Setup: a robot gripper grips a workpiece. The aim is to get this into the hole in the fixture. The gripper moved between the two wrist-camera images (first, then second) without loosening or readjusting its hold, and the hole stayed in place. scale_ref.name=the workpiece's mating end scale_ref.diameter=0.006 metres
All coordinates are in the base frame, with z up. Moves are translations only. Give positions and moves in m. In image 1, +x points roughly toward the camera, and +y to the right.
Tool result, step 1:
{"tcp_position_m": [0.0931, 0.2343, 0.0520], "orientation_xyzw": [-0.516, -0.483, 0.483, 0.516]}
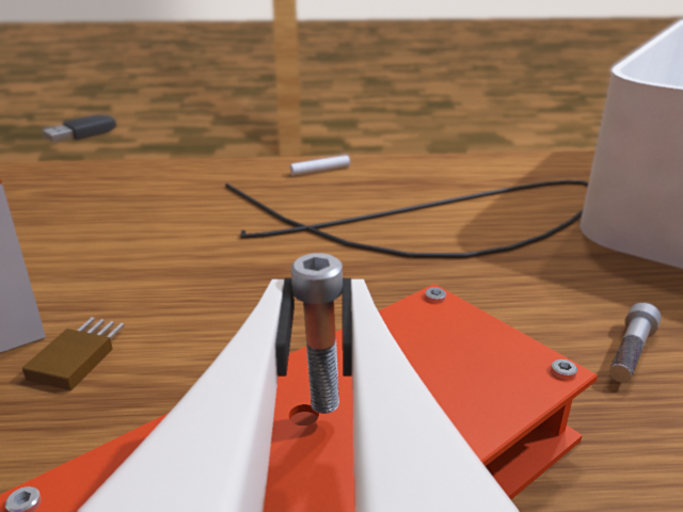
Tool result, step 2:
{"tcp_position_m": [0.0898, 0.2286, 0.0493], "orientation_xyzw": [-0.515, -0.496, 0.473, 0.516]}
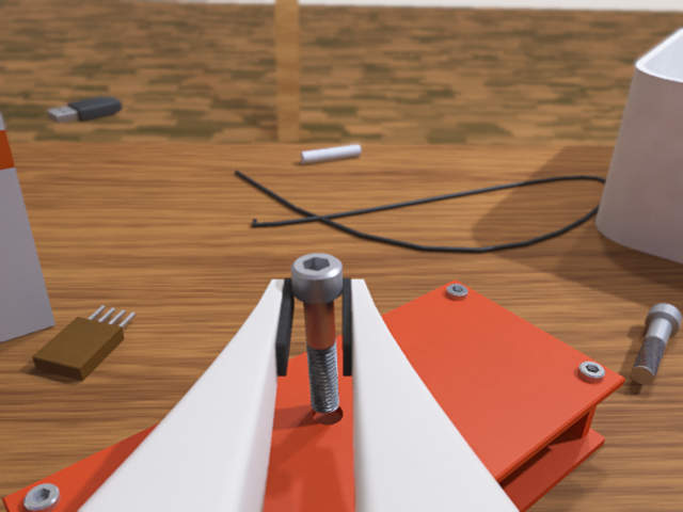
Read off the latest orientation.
[-0.515, -0.496, 0.473, 0.516]

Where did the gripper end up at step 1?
[0.0931, 0.2343, 0.0520]

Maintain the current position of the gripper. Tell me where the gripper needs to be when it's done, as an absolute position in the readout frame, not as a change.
[0.0898, 0.2286, 0.0493]
